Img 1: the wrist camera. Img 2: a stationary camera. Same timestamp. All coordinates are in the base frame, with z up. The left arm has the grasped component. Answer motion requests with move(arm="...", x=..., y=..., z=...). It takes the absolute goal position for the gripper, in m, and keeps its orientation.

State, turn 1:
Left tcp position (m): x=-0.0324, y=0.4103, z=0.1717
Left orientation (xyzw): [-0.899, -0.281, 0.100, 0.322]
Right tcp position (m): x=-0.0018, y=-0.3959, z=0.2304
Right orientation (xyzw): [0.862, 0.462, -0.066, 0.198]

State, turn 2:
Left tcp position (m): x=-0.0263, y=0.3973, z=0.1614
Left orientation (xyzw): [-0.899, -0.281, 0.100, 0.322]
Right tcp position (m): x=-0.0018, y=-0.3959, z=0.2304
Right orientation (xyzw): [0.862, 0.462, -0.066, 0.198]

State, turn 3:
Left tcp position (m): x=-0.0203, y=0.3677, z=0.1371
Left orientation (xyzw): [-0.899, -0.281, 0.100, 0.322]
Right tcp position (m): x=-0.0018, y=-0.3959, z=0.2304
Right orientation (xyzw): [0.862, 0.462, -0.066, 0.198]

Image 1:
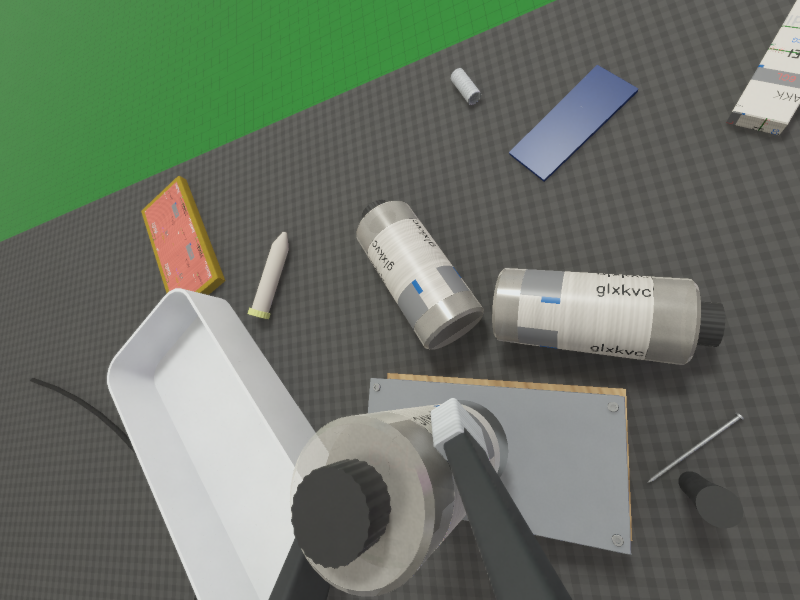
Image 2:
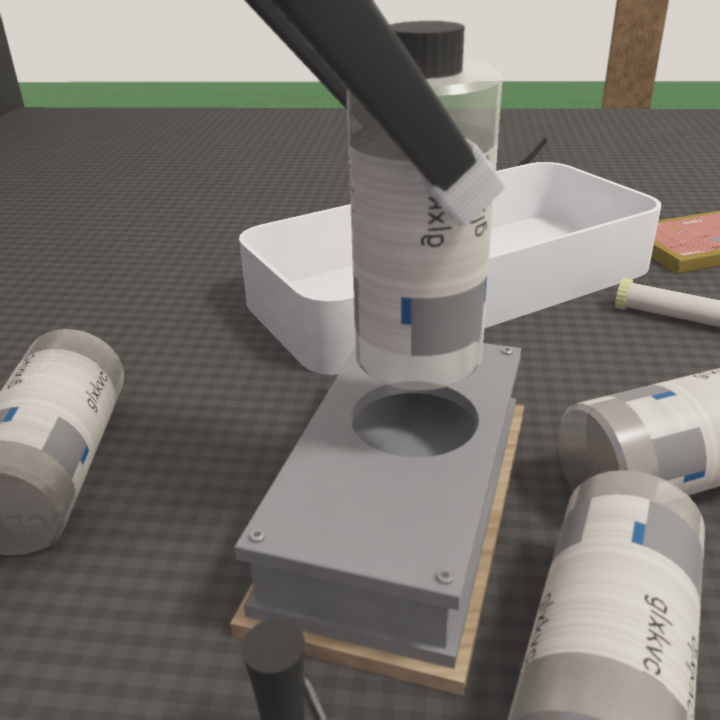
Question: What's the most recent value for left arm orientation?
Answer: [-0.899, -0.281, 0.100, 0.322]
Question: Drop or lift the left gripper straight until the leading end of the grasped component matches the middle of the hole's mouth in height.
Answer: move(arm="left", x=-0.0203, y=0.3677, z=0.1082)
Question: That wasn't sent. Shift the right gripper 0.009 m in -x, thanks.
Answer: move(arm="right", x=-0.0108, y=-0.3959, z=0.2304)
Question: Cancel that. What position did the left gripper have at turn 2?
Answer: x=-0.0263, y=0.3973, z=0.1614
